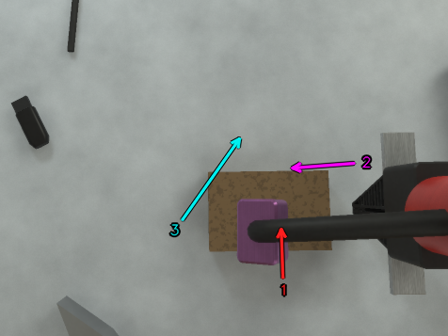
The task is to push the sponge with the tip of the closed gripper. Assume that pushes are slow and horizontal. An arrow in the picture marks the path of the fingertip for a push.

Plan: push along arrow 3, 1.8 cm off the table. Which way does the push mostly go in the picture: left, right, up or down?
up

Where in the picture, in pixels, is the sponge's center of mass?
(267, 210)

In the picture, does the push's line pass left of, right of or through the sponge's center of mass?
Left of it

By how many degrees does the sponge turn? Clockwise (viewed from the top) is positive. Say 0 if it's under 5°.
28
